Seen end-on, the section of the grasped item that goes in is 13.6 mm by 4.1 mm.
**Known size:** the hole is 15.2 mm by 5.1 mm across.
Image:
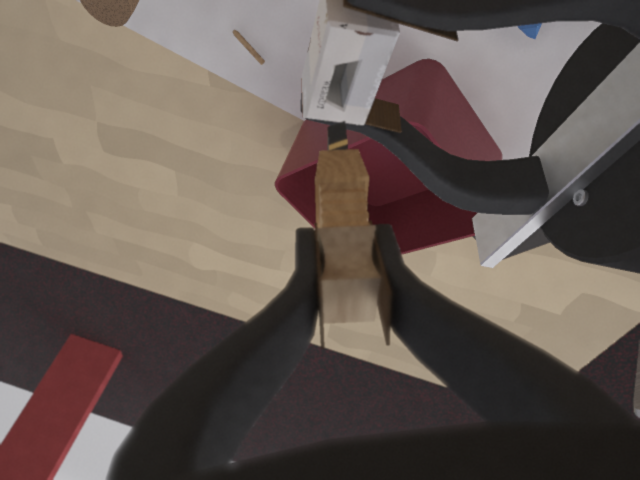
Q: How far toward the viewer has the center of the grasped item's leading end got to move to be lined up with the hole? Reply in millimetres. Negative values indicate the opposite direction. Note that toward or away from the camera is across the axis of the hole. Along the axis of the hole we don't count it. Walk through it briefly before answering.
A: Tip at (335, 140), hole at (340, 85)
Gap along the axis ≈ 13.2 mm
Pushed straight in, it lands at (332, 101)
Its miss has a component of 15.5 px away from the viewer
Scale that way ≈ 3.08 px/mm
Offset = 15.5 / 3.08 = 5.0 mm
Answer: +5.0
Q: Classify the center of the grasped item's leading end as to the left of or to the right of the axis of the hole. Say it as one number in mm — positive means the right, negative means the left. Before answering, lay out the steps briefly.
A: Tip at (335, 140), hole at (340, 85)
Gap along the axis ≈ 13.2 mm
Pushed straight in, it lands at (332, 101)
Its miss has a component of 9.5 px to the left
Scale that way ≈ 4.03 px/mm
Offset = 9.5 / 4.03 = 2.4 mm
Answer: -2.4
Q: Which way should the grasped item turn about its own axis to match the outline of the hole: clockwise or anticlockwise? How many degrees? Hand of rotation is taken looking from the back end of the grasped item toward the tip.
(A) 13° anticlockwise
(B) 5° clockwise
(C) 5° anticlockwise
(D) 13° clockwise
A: D
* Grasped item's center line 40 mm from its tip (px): (348, 288)
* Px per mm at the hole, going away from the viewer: 3.2
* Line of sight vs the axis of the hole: 41°
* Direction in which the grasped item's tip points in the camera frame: [-0.05, -0.84, 0.54]
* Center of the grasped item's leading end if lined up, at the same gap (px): (344, 124)
